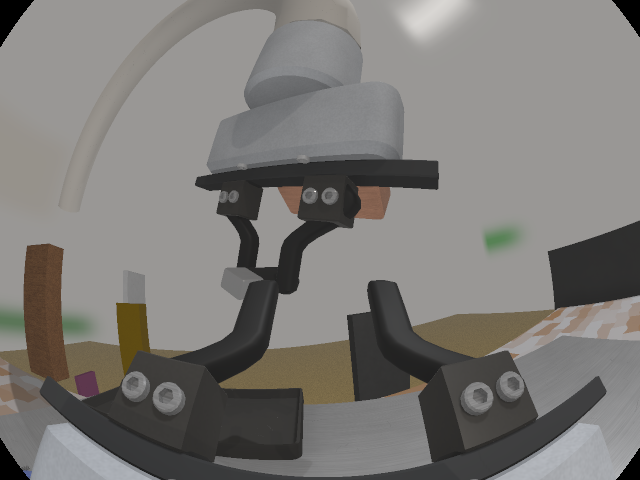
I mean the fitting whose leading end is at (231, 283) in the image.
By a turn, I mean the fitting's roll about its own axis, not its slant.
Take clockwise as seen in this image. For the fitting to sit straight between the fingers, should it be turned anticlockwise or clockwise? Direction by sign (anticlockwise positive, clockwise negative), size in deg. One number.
+14
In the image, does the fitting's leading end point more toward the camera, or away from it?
Toward
